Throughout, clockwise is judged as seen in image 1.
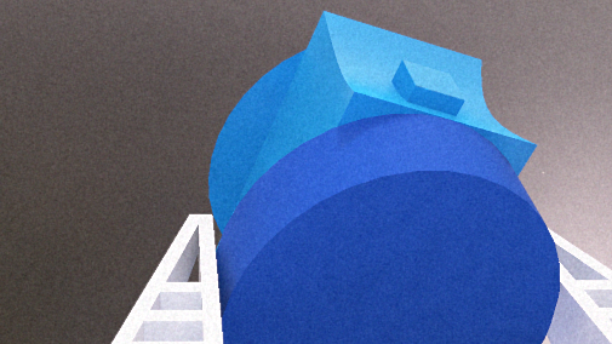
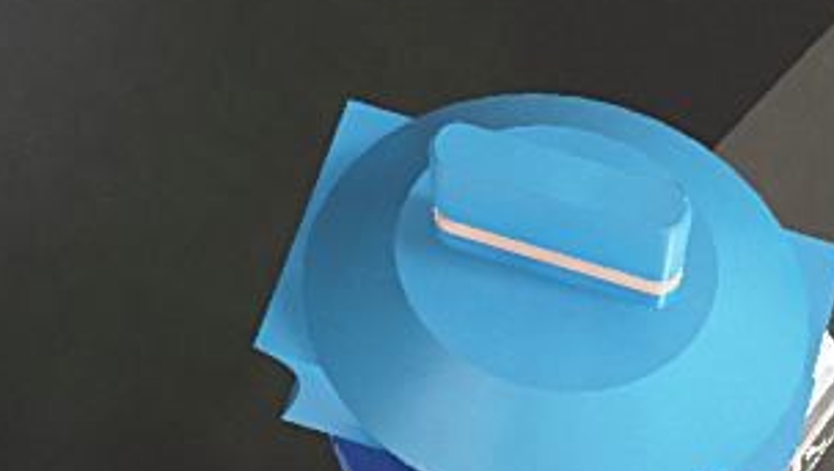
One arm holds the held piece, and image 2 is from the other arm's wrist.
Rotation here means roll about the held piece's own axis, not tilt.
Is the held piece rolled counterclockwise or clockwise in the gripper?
clockwise

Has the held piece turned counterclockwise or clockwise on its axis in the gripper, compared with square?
clockwise
